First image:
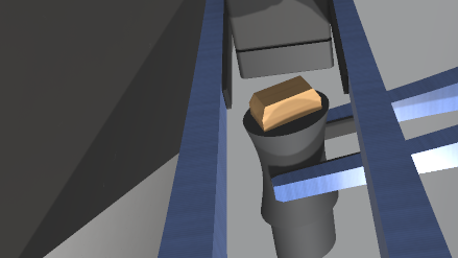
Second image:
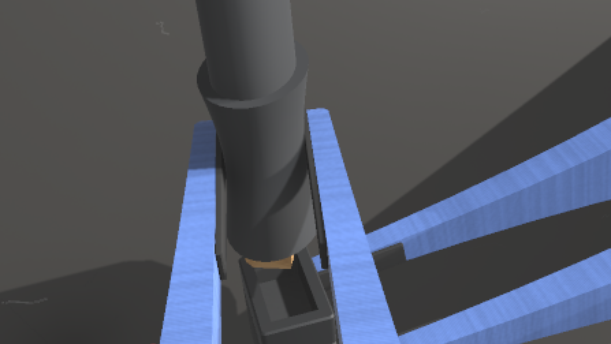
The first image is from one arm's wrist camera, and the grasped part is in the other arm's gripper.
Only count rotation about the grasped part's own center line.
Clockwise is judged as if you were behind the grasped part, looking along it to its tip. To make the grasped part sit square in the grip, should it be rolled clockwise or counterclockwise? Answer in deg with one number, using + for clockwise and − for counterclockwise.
-13
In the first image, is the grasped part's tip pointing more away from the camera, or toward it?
Toward
